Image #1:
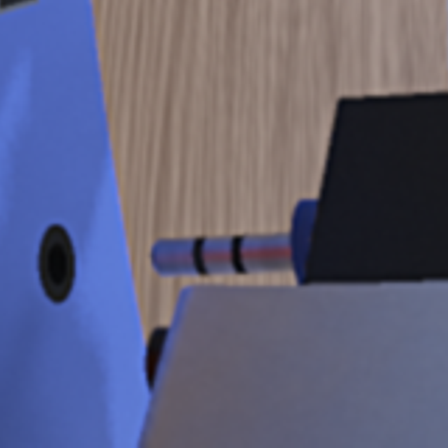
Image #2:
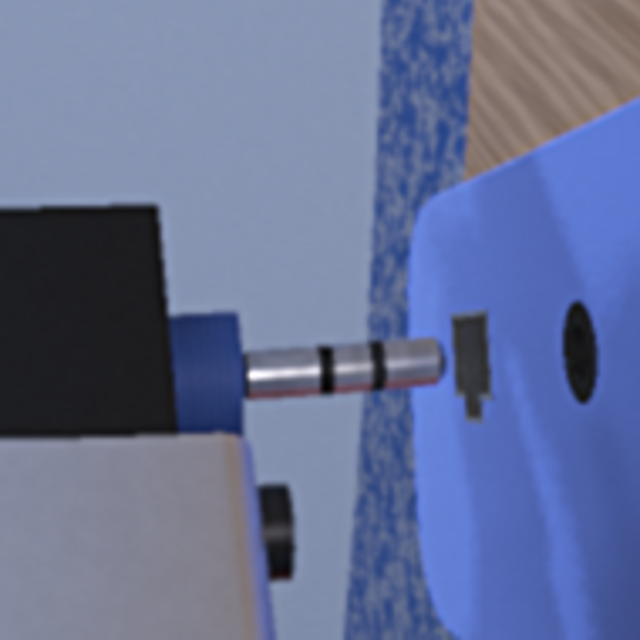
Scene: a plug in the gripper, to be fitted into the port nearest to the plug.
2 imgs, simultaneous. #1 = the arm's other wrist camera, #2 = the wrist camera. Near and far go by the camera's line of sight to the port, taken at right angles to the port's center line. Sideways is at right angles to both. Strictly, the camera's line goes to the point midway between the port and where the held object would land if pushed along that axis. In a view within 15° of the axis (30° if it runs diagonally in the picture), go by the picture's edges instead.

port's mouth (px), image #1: (57, 263)
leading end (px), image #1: (156, 257)
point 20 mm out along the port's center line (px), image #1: (266, 268)
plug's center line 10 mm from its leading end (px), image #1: (262, 253)
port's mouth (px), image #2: (580, 352)
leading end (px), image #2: (442, 359)
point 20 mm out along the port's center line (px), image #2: (297, 379)
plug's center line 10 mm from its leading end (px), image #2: (298, 372)
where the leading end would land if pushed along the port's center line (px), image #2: (576, 345)
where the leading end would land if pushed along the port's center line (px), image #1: (58, 254)
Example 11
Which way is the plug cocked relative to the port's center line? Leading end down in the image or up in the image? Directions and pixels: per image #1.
down
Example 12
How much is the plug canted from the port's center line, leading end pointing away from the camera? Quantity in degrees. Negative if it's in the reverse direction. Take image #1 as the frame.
1
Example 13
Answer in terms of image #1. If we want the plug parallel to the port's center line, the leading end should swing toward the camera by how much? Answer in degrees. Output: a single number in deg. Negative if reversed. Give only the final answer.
1
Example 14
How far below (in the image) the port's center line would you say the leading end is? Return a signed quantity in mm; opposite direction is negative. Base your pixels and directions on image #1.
-0.9
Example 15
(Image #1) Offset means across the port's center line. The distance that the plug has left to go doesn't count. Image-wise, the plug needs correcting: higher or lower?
Lower
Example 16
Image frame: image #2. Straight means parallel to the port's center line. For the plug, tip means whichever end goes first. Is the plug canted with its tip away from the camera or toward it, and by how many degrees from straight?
Tip toward the camera, 3°
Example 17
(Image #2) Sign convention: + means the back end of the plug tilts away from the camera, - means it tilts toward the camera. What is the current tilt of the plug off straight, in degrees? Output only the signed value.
+3
